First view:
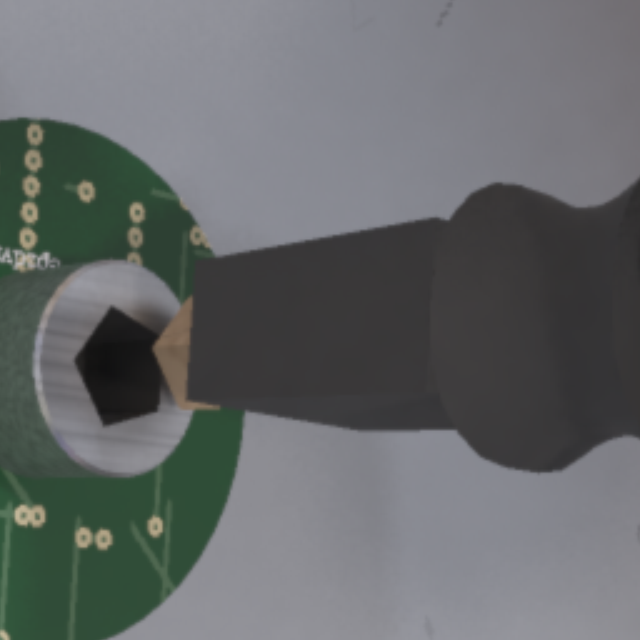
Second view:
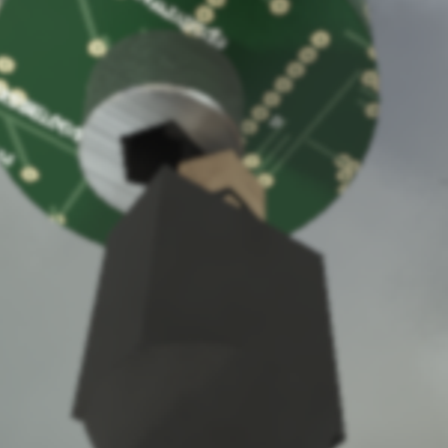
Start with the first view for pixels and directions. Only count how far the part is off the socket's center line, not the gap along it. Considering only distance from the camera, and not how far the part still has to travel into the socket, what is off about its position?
It is too far from the camera

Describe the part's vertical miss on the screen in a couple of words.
Too far up

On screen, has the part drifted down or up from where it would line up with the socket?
Up
